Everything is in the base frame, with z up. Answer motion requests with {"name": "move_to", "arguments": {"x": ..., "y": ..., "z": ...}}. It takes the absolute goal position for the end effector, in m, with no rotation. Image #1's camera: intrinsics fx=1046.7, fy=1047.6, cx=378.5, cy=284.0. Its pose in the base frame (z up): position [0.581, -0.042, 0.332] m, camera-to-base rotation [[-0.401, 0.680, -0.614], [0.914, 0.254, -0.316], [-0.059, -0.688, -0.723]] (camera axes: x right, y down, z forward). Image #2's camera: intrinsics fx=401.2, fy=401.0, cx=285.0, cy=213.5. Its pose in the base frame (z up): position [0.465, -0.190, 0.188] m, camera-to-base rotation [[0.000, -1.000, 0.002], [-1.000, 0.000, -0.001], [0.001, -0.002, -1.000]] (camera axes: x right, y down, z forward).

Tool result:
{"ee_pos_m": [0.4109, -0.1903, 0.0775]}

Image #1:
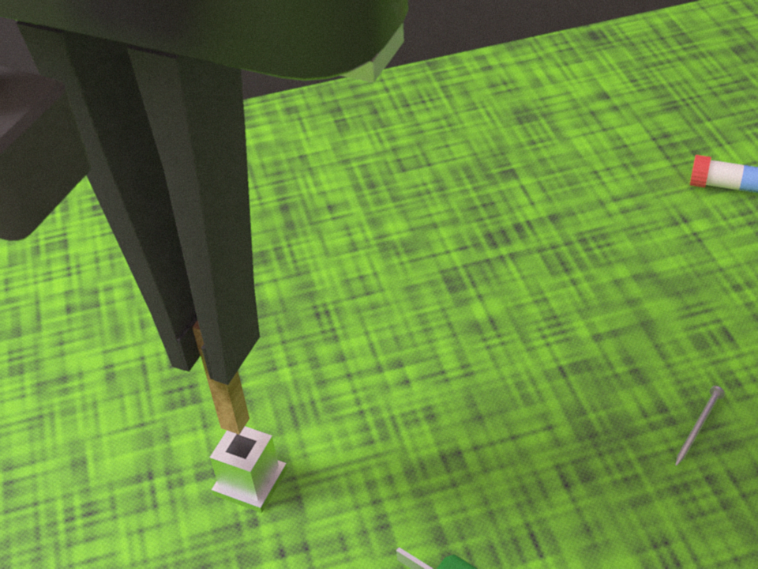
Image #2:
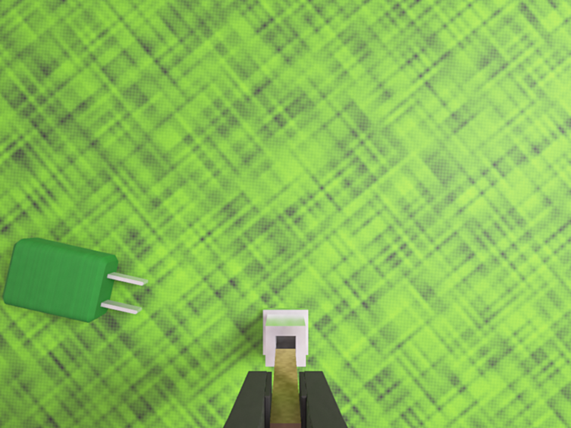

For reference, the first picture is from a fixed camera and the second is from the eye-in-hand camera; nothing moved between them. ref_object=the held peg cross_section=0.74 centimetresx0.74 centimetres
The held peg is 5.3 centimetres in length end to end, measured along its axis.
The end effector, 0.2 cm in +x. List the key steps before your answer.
Now at [0.4109, -0.1903, 0.0775]
Move by [0.0020, 0.0000, 0.0000]
x: 0.4109 + 0.0020 = 0.4129
y: -0.1903 + 0.0000 = -0.1903
z: 0.0775 + 0.0000 = 0.0775
Final answer: {"name": "move_to", "arguments": {"x": 0.4129, "y": -0.1903, "z": 0.0775}}
